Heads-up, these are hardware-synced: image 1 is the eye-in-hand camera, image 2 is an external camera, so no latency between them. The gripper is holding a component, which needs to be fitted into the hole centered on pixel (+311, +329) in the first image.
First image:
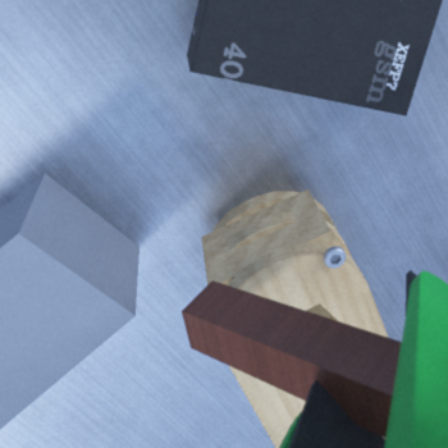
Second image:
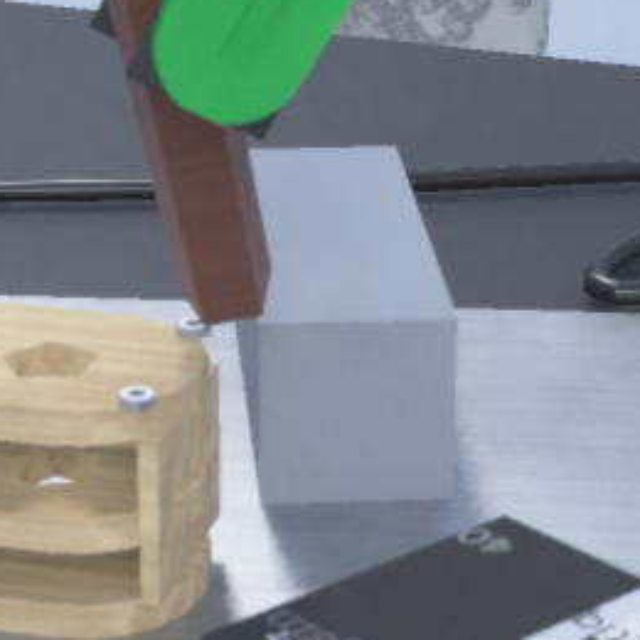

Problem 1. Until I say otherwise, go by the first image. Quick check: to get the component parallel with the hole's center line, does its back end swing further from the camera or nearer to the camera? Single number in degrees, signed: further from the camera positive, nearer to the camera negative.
8
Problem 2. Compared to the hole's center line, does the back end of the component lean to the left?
No
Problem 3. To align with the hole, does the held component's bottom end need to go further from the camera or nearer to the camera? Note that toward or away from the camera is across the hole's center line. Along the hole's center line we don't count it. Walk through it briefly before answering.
The first image: tip at (210, 314), hole at (311, 329)
The second image: tip at (227, 289), hole at (50, 360)
Let g be the gap along the axis, d the offset away from the first image's camera, and s the offset to the right in the first image
s ≈ -21.9 mm
In the first image it looks -12.1 mm out along the axis: 0.65 g + 0.76 d + 0.08 s = -12.1
In the second image it looks 10.1 mm out along the axis: 0.93 g + 0.19 d - 0.33 s = 10.1
Solving: g = 7.1 mm, d = -19.7 mm
=> Further
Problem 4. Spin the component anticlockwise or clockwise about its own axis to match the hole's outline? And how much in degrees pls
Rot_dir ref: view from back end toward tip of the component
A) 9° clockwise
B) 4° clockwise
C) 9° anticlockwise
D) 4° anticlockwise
B
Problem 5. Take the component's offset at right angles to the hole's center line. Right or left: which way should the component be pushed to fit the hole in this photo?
It should be pushed to the right.
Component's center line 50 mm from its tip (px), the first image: (377, 379)
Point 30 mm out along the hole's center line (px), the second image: (42, 174)
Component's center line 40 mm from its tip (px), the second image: (190, 125)
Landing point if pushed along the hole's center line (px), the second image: (227, 332)
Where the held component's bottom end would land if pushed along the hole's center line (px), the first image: (208, 296)
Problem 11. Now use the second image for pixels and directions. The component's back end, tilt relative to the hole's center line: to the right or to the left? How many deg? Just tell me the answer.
Left, 8°
